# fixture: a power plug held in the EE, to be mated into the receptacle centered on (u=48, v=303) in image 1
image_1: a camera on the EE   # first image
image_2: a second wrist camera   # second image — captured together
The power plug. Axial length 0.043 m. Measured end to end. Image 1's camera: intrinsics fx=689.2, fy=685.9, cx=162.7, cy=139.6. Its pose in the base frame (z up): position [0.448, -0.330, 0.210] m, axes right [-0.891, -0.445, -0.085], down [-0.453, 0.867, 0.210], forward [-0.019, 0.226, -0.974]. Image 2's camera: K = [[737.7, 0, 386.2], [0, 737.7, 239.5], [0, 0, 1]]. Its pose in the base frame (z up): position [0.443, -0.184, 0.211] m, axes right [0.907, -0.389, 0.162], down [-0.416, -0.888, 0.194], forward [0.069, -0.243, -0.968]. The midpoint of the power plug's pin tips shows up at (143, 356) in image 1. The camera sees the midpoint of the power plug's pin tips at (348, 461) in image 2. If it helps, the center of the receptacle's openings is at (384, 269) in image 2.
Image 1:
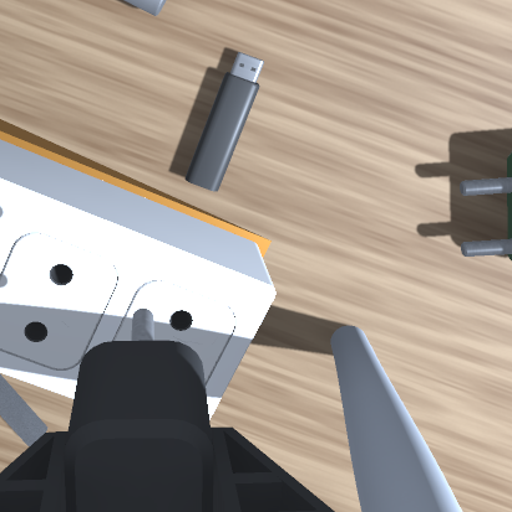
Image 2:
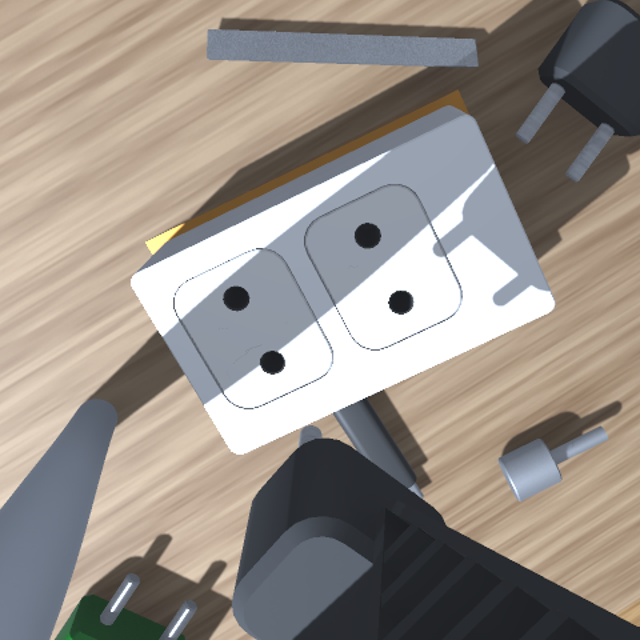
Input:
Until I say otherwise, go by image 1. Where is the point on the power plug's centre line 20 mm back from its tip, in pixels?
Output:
(141, 417)
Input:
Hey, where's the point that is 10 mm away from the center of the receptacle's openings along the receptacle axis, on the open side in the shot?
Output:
(43, 322)
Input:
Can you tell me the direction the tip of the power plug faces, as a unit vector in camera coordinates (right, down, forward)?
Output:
[-0.01, -0.26, 0.97]
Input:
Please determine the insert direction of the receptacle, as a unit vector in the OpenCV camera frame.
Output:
[-0.03, -0.26, 0.97]
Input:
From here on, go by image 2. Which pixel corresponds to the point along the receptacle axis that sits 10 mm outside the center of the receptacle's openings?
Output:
(386, 281)
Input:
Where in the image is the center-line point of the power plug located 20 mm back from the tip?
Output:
(349, 523)
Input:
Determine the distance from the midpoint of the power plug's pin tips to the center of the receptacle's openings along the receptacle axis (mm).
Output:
43 mm
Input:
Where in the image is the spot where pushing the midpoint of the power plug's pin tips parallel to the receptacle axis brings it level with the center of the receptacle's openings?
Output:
(348, 370)
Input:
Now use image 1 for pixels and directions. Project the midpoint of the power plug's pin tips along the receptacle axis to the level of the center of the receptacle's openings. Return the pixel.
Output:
(143, 268)
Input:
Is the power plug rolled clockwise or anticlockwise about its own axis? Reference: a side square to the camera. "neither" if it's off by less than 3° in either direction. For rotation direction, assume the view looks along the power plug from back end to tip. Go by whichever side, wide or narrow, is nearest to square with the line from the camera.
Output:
neither
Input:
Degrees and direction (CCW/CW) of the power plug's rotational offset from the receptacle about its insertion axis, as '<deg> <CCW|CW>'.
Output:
24 CCW
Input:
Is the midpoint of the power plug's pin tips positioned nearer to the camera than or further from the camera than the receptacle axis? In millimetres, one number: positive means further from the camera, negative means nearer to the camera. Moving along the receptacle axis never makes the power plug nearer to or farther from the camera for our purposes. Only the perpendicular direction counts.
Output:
-14
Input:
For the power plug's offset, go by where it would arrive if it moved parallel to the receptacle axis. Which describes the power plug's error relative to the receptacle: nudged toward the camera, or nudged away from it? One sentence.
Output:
It's nudged toward the camera.
